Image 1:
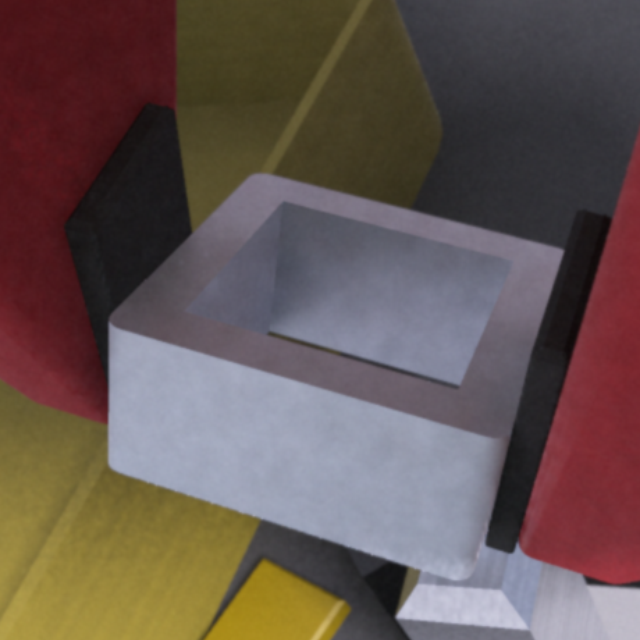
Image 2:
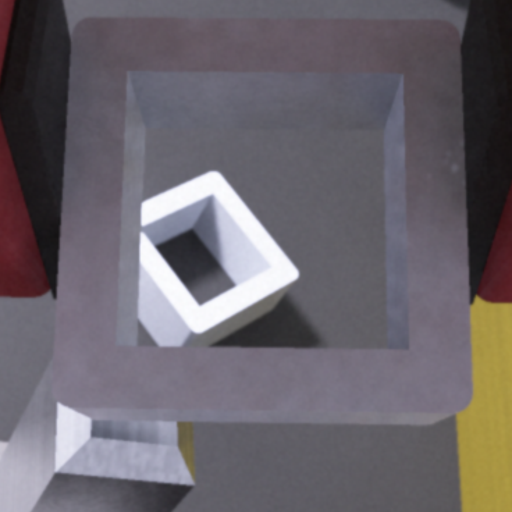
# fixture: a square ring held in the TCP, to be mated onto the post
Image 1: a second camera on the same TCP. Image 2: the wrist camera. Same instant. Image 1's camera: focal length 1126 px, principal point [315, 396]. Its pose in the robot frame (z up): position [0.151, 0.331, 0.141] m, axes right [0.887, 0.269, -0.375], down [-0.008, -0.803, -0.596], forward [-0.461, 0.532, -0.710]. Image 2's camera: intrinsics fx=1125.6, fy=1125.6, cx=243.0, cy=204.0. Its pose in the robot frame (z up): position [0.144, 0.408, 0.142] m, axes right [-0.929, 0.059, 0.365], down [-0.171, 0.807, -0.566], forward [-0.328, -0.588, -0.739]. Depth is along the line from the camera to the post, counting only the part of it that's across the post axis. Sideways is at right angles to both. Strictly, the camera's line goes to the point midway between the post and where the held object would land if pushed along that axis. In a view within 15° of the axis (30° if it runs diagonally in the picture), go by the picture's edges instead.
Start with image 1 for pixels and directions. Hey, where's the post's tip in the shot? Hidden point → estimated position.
[467, 548]
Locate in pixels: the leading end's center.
[338, 421]
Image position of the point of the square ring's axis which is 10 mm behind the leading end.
[360, 286]
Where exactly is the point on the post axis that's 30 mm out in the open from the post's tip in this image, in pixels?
[319, 284]
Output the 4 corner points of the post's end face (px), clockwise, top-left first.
[435, 509], [516, 513], [501, 590], [417, 584]
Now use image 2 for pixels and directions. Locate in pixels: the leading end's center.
[263, 245]
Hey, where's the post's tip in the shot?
[134, 400]
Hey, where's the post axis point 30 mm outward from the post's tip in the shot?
[296, 159]
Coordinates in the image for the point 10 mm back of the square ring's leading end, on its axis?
[263, 206]
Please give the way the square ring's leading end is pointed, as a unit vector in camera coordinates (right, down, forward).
[0.01, 0.25, 0.97]
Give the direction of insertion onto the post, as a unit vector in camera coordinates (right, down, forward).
[-0.37, 0.57, 0.74]
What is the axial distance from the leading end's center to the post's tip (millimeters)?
19.2
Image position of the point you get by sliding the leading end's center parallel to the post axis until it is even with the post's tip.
[167, 382]
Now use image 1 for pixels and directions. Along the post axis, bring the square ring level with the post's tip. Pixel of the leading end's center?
[430, 568]
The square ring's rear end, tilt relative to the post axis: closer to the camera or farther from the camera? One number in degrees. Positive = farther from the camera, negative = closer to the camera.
+3.5
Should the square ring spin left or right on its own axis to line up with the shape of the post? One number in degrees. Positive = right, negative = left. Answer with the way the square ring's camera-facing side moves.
+0.3
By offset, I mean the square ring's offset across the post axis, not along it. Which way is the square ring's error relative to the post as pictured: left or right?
Left
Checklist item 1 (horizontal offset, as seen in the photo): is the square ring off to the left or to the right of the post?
Left
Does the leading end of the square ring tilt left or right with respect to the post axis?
left
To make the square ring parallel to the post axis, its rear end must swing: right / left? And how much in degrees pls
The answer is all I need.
31.4° left
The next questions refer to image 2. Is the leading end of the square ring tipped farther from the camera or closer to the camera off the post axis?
farther
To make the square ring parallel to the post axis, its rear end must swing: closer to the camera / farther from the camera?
farther
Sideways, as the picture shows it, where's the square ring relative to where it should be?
Too far right
